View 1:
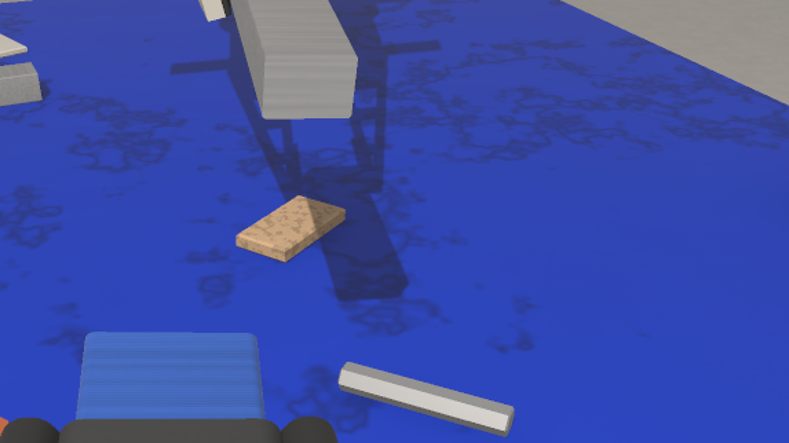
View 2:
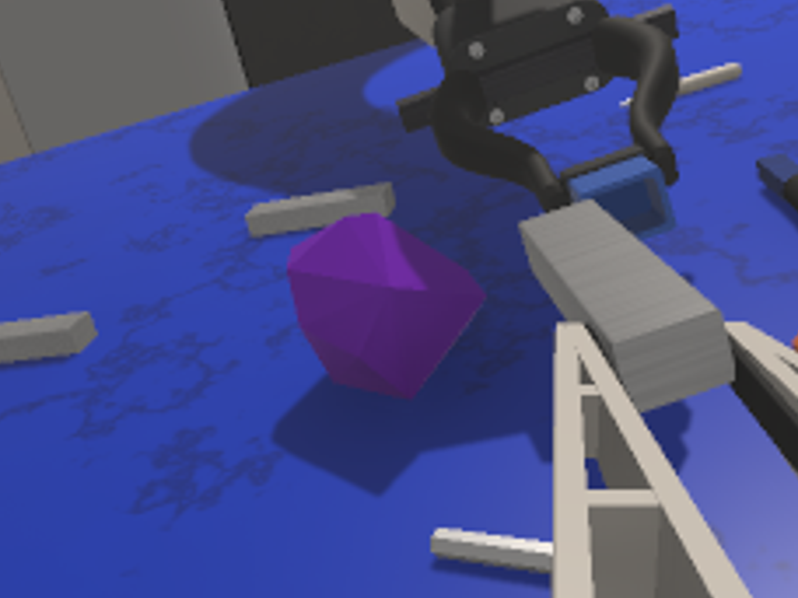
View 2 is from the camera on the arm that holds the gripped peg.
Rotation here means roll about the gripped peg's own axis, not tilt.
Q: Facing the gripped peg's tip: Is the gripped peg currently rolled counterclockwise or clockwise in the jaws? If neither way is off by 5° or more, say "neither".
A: clockwise
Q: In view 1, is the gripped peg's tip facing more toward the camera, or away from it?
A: toward
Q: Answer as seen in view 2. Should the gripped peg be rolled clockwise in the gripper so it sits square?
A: yes
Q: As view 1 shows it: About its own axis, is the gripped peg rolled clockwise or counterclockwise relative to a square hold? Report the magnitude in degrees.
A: clockwise, 17°
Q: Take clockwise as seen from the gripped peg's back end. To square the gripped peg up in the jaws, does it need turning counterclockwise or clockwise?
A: clockwise
